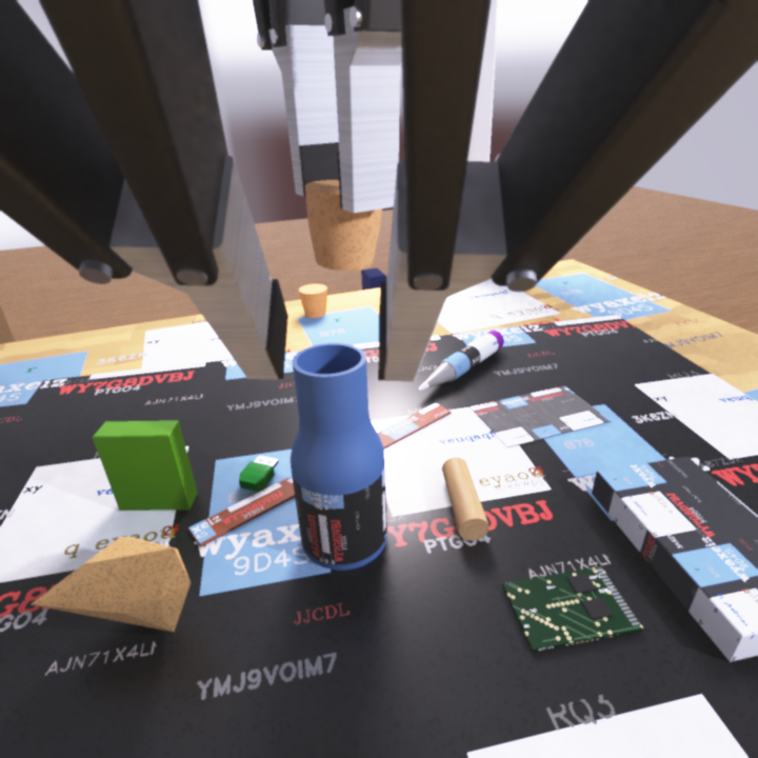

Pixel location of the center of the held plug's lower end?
(344, 261)

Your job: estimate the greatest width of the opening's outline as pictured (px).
65 px

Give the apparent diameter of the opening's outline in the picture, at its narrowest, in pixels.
29 px

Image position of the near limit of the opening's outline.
(329, 374)

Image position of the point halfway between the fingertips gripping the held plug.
(343, 199)

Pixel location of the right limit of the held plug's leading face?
(372, 261)

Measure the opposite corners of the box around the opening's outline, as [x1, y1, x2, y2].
[296, 344, 361, 374]

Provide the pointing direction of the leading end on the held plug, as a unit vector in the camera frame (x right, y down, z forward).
[-0.04, 0.86, 0.51]

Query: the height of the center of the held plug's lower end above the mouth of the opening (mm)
43.8 mm

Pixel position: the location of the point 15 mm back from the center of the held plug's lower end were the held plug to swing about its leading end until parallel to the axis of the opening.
(341, 224)

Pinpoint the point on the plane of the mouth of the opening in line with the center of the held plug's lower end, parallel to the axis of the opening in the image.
(350, 356)

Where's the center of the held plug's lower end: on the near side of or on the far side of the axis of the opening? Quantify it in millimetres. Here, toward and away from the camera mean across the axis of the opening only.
far side, 0.7 mm

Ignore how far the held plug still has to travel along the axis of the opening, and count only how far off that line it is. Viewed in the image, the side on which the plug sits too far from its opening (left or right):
Right

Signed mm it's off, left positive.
-9.5 mm

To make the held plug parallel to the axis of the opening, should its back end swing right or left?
left

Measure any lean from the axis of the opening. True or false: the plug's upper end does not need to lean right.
true
